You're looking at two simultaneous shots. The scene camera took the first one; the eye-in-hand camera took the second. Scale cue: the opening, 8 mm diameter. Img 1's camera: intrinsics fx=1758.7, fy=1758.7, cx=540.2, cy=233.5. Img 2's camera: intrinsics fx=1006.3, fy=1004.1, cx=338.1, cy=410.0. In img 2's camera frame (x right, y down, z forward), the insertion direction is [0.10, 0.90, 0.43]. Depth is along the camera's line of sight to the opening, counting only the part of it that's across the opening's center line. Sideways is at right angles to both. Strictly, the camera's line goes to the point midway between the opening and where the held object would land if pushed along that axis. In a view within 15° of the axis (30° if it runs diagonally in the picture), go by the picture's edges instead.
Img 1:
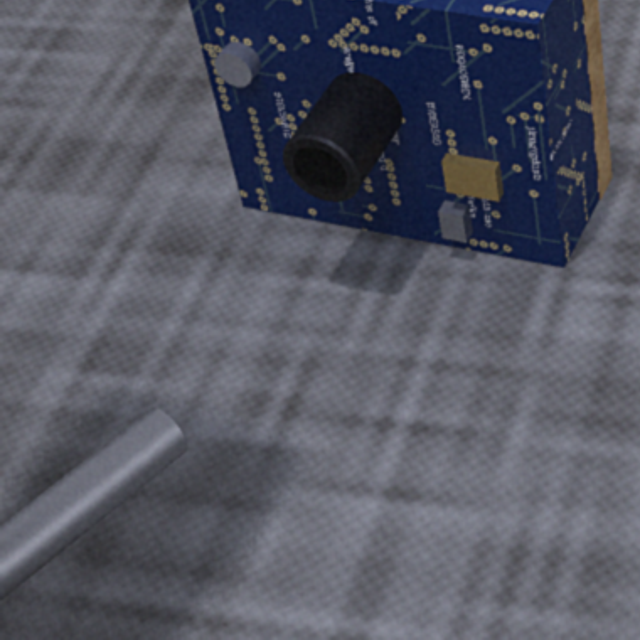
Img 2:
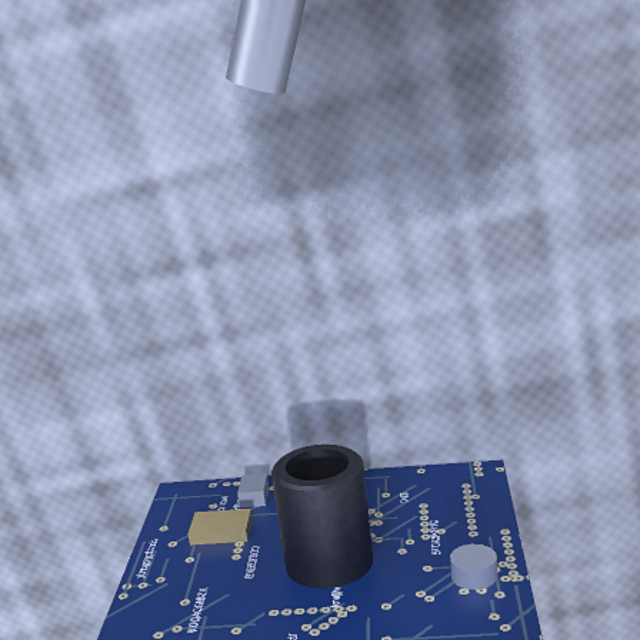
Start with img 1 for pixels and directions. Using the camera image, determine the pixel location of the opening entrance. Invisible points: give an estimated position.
(319, 170)
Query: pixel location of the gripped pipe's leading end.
(168, 430)
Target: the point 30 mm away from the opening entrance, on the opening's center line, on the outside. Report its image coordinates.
(213, 322)
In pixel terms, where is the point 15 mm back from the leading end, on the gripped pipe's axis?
(67, 509)
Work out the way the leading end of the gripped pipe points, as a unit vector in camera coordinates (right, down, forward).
[0.65, -0.54, 0.53]
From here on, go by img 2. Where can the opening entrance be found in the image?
(317, 464)
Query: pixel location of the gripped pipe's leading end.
(255, 84)
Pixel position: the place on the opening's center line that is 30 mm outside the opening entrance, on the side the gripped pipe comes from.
(287, 230)
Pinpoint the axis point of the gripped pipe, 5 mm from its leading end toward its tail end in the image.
(265, 36)
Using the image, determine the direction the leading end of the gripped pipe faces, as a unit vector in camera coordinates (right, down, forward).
[-0.25, 0.87, 0.44]
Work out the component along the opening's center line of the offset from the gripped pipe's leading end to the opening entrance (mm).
45.6
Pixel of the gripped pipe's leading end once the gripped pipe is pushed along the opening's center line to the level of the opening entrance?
(304, 455)
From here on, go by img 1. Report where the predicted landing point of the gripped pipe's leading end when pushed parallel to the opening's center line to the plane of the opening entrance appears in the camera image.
(334, 187)
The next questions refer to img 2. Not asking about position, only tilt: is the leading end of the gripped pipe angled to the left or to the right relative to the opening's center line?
left
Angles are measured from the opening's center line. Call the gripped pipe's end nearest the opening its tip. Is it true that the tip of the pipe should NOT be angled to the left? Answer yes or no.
yes
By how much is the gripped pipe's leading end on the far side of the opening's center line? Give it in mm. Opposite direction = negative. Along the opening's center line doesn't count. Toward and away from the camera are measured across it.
+2.7
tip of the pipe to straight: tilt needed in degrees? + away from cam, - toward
-3.0°
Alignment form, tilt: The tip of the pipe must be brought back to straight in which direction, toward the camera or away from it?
The tip must be brought back 3.0° toward the camera.
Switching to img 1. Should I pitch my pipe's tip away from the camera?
Yes.
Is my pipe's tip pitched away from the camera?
No.
